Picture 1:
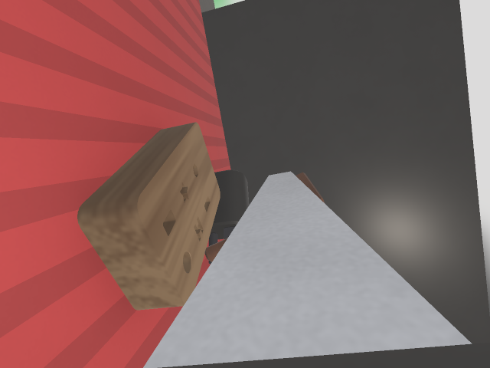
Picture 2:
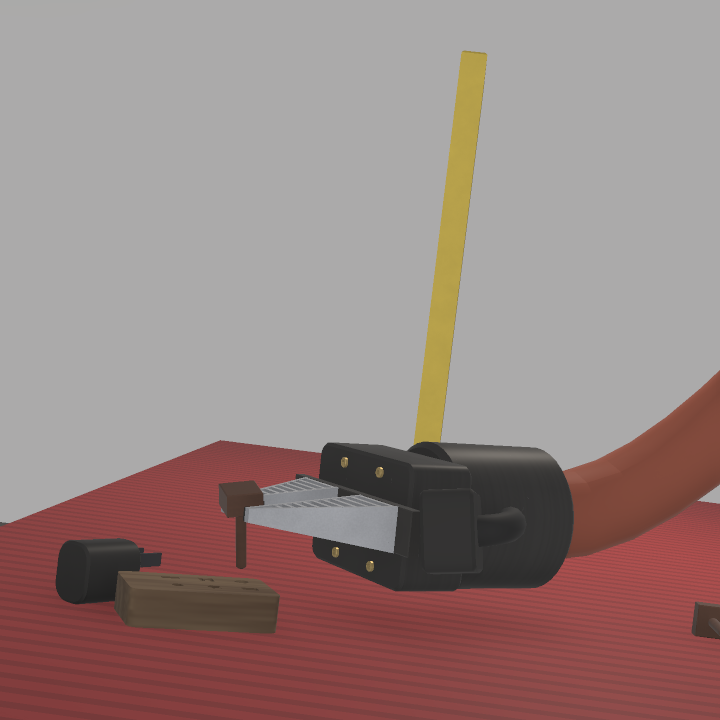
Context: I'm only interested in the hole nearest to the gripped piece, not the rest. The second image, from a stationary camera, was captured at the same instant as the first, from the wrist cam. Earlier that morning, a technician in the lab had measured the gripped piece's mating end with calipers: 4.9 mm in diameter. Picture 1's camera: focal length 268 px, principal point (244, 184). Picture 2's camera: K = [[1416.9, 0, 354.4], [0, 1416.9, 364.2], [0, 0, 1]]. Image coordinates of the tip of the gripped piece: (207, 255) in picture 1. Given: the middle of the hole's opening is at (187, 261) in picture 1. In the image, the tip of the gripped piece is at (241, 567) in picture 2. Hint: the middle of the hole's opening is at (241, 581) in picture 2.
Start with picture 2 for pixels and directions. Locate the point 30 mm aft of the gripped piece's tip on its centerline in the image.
(240, 506)

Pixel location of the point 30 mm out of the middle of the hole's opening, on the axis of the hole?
(249, 517)

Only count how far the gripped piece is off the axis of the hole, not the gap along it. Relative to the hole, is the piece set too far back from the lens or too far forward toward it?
Too far forward toward the lens, 0.9 mm.

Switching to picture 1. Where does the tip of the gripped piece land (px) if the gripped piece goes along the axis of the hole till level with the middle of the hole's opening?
(187, 257)

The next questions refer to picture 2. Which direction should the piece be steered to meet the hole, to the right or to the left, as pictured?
It should be steered to the right.

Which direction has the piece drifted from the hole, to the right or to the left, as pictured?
It has drifted to the left.

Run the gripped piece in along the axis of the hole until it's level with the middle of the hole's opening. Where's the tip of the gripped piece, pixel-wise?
(239, 581)

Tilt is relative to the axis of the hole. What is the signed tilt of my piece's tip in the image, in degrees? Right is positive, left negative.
6.5°

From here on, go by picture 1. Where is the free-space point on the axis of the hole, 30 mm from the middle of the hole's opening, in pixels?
(280, 250)

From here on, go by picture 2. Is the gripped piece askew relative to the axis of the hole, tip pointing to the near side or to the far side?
far side
